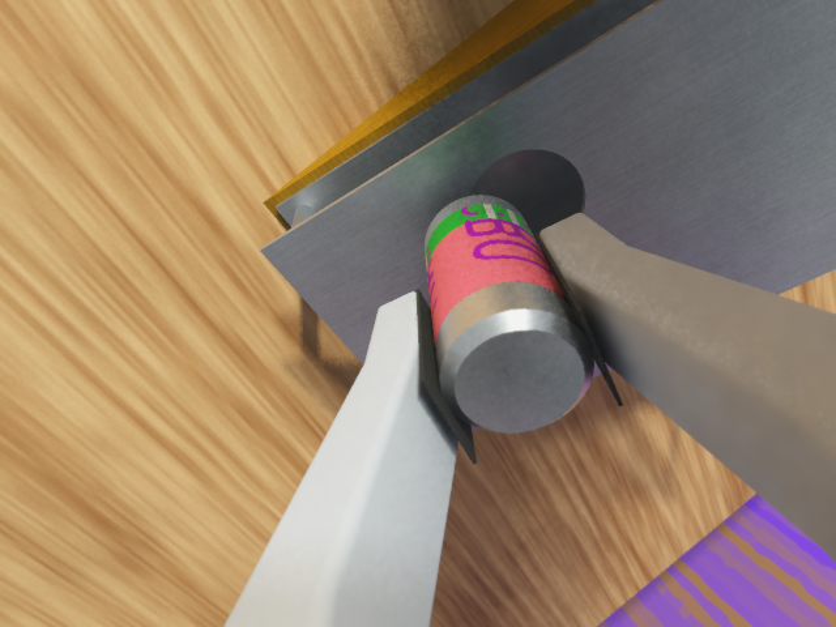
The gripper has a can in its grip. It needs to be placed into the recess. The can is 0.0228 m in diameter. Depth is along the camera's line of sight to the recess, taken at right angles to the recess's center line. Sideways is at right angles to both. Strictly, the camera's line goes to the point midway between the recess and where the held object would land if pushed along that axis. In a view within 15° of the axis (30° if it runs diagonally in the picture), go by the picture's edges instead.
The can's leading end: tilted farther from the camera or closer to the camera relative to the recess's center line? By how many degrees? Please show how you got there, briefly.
Leading end at [475, 241]
30 mm back along its center line: [497, 312]
If it were straight, that would be at [497, 323]
The difference has a component of 9.8 px closer to the camera
At about 4.56 px/mm, that's 9.8 / 4.56 = 2.1 mm
Its tail end leans asin(2.1 / 30) = 4° that way, so its leading end points farther from the camera
Answer: 4° farther
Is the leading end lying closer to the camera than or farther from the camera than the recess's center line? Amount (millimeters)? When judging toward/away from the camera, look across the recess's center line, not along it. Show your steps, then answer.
Leading end at [475, 241], recess at [526, 207]
Gap along the axis ≈ 5.9 mm
Pushed straight in, it lands at [472, 229]
Its miss has a component of 1.0 px farther from the camera
Scale that way ≈ 3.94 px/mm
Offset = 1.0 / 3.94 = 0.3 mm
Answer: 0.3 mm farther
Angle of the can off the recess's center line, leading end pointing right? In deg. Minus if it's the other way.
-1
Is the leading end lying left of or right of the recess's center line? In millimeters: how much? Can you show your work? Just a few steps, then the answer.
Leading end at [475, 241], recess at [526, 207]
Gap along the axis ≈ 5.9 mm
Pushed straight in, it lands at [472, 229]
Its miss has a component of 58.2 px left
Scale that way ≈ 4.53 px/mm
Offset = 58.2 / 4.53 = 12.8 mm
Answer: 12.8 mm left
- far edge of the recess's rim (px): [541, 254]
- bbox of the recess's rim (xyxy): [467, 149, 585, 258]
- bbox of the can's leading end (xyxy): [433, 201, 518, 279]
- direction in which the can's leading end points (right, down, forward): [-0.04, -0.52, 0.85]
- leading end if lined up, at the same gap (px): [531, 219]
